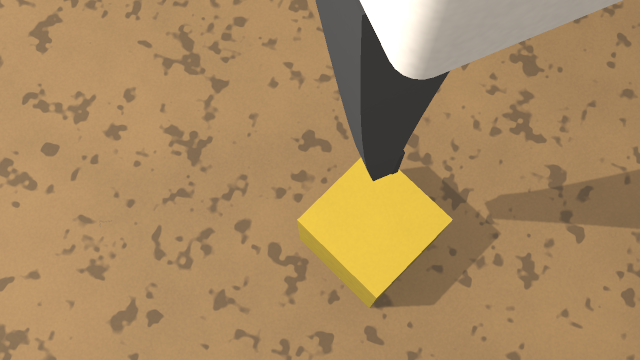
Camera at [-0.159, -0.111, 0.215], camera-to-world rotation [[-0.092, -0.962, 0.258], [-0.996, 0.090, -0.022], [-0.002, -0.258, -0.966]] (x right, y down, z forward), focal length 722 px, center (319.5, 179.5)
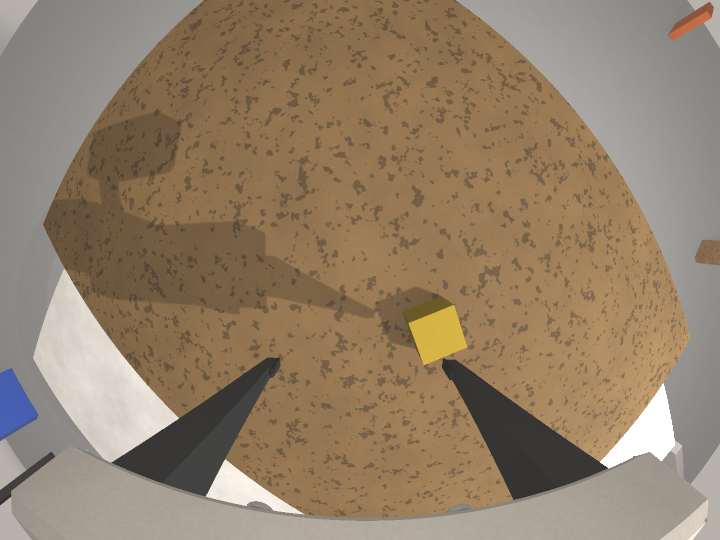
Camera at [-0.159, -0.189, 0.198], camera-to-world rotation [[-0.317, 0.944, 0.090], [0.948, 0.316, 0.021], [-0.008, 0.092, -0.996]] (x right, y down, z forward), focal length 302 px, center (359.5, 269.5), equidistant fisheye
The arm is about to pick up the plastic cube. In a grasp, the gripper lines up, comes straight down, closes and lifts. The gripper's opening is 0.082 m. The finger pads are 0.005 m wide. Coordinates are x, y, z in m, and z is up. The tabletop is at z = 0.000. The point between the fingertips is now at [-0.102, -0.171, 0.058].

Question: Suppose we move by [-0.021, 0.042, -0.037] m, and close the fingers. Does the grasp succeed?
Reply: Yes

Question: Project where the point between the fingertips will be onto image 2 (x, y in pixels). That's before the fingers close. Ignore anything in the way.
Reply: [436, 329]

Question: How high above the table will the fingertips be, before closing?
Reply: 0.021 m
